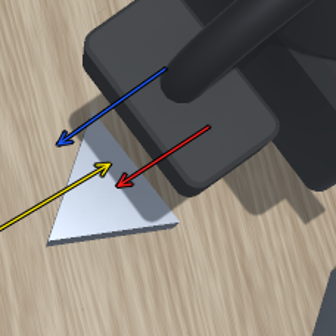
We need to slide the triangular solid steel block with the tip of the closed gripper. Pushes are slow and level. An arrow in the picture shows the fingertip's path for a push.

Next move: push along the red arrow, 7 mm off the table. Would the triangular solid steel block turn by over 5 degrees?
No.

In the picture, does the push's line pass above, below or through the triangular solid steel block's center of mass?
Through it

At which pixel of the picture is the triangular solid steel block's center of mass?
[104, 194]

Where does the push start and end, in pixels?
From [208, 127] to [118, 185]
